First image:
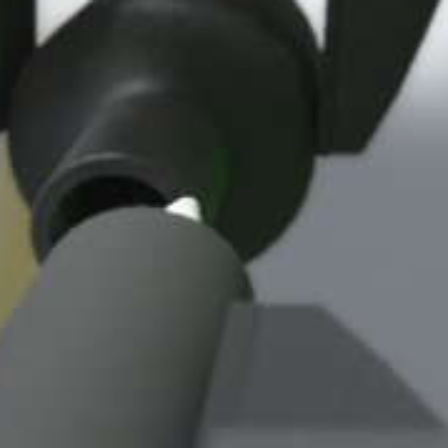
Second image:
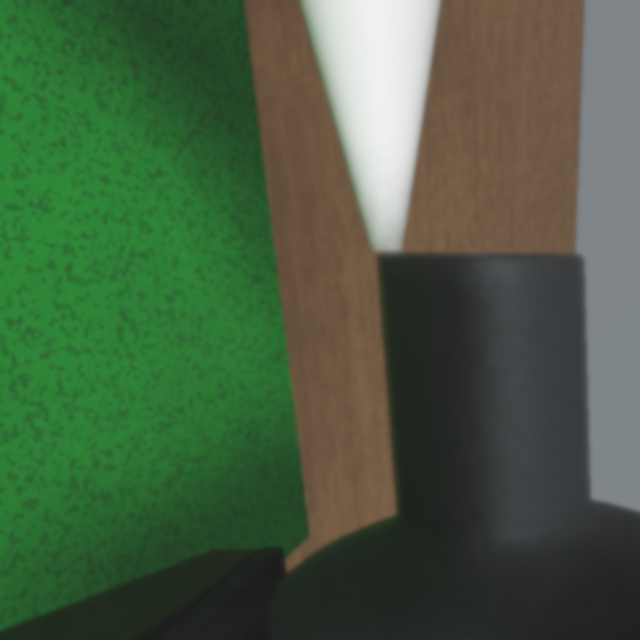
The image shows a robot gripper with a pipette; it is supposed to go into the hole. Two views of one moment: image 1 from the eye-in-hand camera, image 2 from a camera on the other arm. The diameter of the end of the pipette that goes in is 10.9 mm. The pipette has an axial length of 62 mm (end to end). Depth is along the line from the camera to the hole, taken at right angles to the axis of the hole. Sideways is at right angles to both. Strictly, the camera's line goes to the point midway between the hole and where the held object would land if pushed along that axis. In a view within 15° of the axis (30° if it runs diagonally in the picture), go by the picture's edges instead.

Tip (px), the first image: (187, 207)
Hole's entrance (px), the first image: (116, 235)
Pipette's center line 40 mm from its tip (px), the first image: (96, 432)
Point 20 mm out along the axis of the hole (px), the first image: (67, 330)
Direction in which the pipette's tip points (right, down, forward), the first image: [-0.06, -0.28, 0.96]
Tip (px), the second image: (386, 250)
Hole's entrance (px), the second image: (484, 253)
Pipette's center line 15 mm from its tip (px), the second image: (373, 49)
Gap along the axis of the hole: 0.2 mm
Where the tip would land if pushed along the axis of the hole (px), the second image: (387, 252)
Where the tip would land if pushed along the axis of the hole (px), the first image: (188, 207)
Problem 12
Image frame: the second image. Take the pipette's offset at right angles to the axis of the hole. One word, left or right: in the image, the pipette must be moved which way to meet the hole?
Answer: right
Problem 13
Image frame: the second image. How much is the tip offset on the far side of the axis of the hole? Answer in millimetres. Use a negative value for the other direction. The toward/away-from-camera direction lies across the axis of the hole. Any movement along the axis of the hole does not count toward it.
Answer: -1.4
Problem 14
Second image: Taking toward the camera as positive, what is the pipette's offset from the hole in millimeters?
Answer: 1.4 mm
